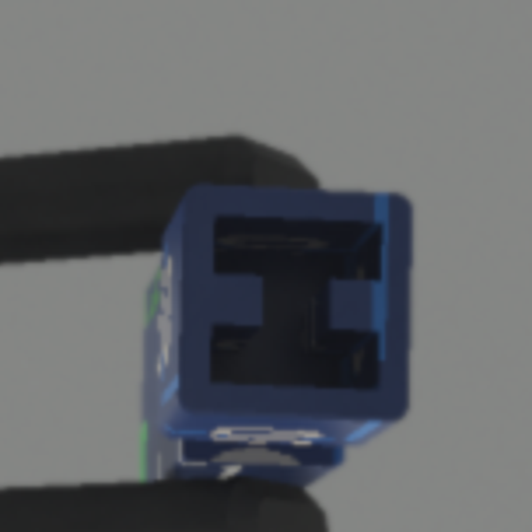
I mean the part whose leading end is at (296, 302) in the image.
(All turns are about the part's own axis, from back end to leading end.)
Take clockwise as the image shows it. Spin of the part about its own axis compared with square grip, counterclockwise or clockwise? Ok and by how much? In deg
clockwise, 2.5°
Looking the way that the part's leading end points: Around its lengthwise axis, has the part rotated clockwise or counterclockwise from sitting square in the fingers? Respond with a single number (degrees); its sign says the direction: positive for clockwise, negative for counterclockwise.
-2.5
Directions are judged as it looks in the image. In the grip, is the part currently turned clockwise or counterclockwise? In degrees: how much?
clockwise, 2.5°
